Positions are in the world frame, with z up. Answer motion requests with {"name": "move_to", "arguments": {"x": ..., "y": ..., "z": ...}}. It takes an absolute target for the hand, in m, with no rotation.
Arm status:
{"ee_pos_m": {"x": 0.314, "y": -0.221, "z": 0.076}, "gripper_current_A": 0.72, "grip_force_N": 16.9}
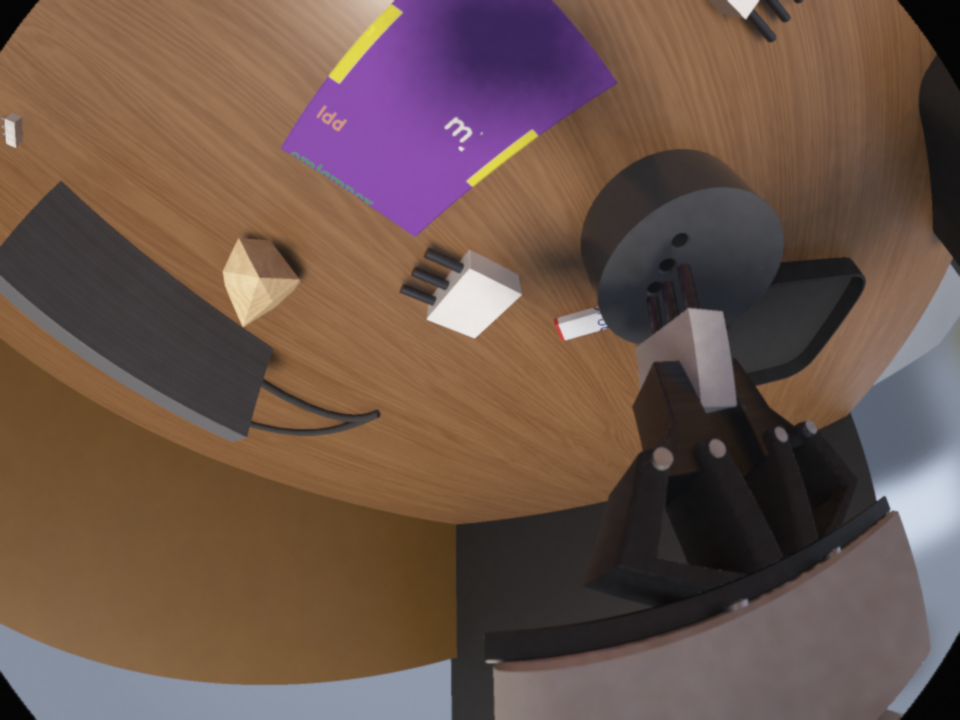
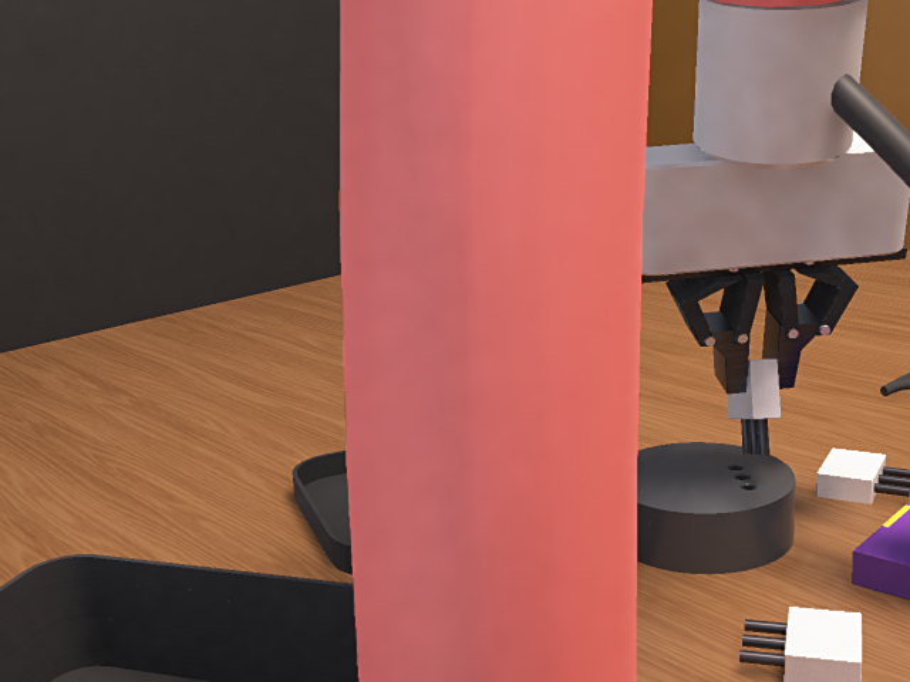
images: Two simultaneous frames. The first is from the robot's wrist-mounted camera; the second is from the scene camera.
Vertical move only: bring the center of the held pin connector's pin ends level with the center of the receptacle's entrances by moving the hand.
{"name": "move_to", "arguments": {"x": 0.314, "y": -0.221, "z": 0.064}}
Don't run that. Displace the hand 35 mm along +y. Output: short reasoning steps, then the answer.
Now at {"x": 0.314, "y": -0.221, "z": 0.076}
Move by {"x": 0.000, "y": 0.035, "z": 0.000}
x: 0.314 + 0.000 = 0.314
y: -0.221 + 0.035 = -0.186
z: 0.076 + 0.000 = 0.076
Final answer: {"name": "move_to", "arguments": {"x": 0.314, "y": -0.186, "z": 0.076}}
